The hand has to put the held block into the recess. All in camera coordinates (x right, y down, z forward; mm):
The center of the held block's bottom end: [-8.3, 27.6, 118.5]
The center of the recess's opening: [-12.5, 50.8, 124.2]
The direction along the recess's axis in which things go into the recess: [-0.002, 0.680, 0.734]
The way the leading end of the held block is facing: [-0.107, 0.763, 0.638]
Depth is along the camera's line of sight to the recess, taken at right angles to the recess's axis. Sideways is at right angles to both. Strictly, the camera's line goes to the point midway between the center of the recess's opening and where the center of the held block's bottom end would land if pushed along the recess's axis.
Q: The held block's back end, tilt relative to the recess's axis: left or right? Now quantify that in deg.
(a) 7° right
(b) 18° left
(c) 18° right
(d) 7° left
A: a
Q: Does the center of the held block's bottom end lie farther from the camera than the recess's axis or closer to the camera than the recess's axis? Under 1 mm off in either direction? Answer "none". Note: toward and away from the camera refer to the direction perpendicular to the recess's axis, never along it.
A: Farther
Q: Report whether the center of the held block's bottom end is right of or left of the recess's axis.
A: Right
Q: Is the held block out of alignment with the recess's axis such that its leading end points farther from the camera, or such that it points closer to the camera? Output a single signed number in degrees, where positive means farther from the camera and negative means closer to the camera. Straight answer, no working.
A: -6
